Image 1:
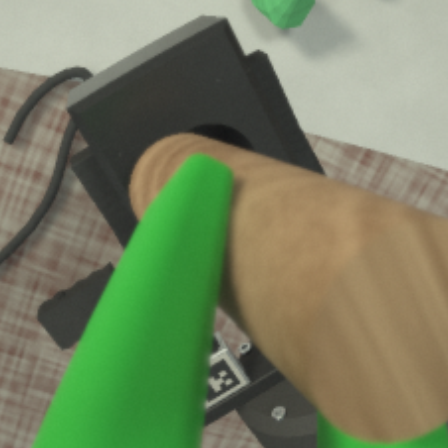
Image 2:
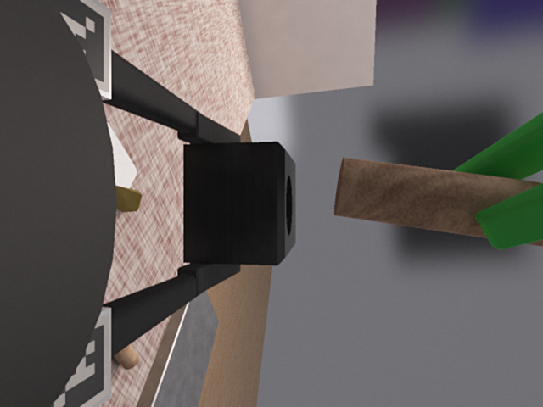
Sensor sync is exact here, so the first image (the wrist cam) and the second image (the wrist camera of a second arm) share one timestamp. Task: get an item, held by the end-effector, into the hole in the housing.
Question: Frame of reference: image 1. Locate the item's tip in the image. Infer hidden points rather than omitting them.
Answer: [184, 188]
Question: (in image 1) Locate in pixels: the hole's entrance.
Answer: [211, 171]
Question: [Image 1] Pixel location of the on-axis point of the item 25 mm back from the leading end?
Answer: [224, 214]
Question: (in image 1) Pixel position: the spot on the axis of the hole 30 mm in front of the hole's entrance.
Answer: [242, 212]
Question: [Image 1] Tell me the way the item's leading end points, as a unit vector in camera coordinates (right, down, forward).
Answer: [-0.45, -0.31, 0.84]
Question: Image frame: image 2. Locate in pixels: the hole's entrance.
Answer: [289, 205]
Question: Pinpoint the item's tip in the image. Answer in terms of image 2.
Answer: [338, 186]
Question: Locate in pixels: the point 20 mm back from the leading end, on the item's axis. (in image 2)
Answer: [395, 194]
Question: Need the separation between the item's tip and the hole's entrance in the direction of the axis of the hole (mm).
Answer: 17.4
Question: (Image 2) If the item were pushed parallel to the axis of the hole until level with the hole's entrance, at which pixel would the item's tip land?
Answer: [290, 186]
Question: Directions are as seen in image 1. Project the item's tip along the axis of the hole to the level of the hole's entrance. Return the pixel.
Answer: [172, 167]
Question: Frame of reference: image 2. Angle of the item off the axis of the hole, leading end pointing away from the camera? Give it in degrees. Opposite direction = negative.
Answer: -1.8
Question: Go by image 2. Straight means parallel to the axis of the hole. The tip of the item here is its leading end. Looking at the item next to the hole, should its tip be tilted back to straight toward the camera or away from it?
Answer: Its tip should be tilted back away from the camera.
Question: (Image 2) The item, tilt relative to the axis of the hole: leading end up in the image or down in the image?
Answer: Up
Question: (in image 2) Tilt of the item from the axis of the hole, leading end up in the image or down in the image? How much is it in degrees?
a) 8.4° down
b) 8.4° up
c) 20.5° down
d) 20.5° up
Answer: b
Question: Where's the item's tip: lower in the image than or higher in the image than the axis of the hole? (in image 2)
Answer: Higher
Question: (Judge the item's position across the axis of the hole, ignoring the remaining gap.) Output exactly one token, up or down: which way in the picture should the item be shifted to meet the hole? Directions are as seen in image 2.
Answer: down
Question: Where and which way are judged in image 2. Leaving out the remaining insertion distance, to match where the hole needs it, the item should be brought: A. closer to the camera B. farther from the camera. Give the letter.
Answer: A
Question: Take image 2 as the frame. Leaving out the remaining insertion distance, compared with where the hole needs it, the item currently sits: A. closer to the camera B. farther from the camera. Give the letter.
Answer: B
